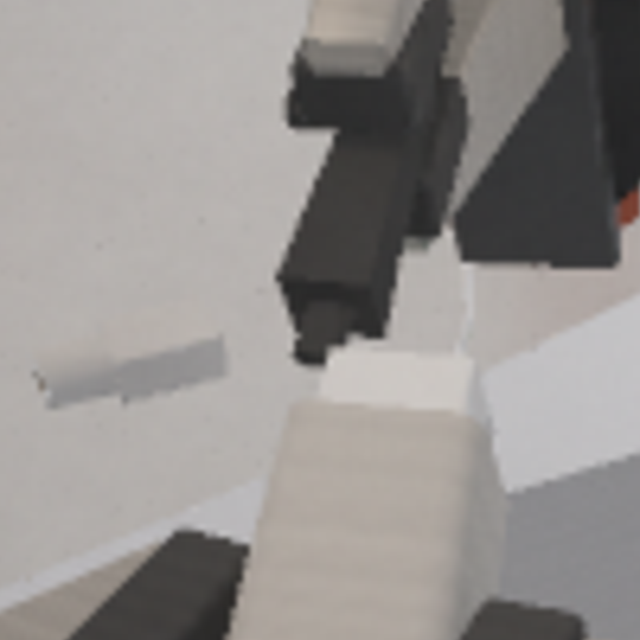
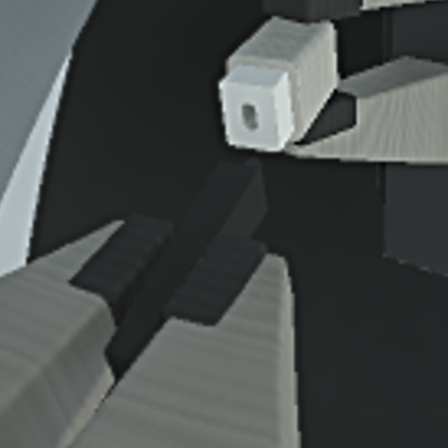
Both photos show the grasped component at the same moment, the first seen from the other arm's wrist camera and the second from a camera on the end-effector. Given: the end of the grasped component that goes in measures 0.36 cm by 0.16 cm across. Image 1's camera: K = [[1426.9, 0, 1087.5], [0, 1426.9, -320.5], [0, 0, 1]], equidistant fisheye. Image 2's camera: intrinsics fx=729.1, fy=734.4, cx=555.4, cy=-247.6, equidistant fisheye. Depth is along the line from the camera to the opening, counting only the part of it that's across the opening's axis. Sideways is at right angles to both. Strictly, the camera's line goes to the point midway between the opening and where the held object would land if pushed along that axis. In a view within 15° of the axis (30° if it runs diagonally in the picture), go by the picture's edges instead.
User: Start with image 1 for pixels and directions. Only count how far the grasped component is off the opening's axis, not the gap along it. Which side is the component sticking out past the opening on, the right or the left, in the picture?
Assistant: left

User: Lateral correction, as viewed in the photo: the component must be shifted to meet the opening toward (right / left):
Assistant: Right

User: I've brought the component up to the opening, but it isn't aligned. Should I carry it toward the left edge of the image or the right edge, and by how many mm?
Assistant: The right edge, 6.7 mm

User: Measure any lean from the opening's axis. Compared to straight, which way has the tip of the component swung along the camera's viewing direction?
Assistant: Away from the camera

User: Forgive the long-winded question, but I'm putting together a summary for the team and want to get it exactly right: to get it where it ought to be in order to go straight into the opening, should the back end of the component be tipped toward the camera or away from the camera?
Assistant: Away
